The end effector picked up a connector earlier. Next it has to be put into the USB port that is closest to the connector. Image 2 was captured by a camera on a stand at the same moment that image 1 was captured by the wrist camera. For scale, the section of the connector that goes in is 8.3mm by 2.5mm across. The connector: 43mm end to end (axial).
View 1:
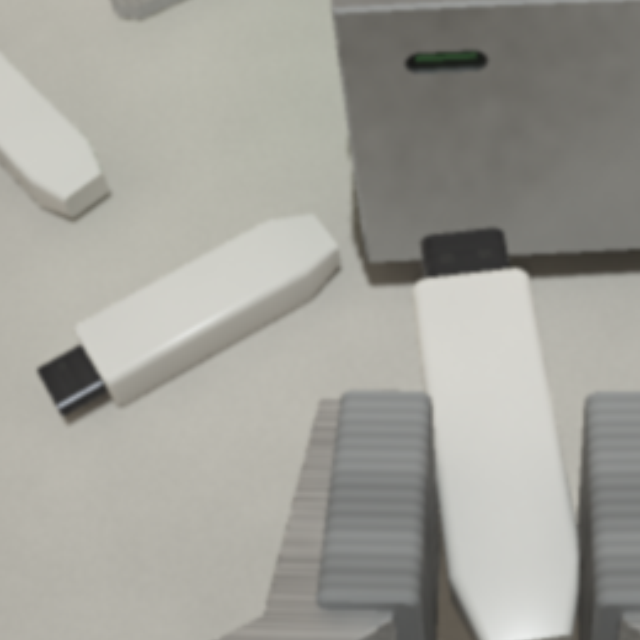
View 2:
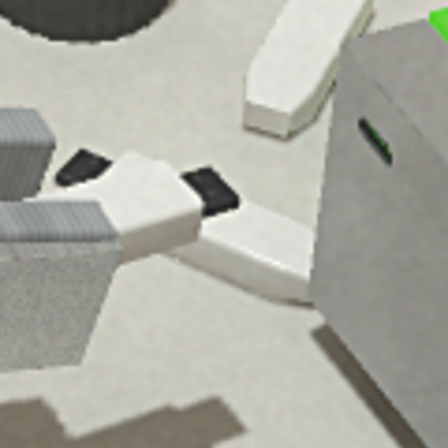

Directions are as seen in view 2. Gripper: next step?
Tilt the connector's back end 5 degrees farther from the camera, pivoting on its tip. Shift the connector 0.05 cm up in the image and 0.05 cm farther from the camera. Then guide it straight in.
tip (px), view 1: [462, 237]
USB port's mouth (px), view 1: [446, 62]
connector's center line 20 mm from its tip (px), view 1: [489, 411]
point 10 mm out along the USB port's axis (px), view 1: [449, 131]
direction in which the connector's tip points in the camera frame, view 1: [-0.15, -0.77, 0.63]
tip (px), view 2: [224, 186]
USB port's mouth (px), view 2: [375, 141]
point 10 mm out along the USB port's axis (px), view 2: [311, 159]
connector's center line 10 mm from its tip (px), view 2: [161, 205]
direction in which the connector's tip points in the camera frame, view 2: [0.85, -0.18, 0.50]
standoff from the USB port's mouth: 2.38 cm
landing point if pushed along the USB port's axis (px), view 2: [378, 144]
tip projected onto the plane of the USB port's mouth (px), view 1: [453, 62]
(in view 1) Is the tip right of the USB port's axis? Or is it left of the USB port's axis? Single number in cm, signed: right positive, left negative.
0.07
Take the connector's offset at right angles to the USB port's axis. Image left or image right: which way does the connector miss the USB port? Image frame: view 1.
Image right
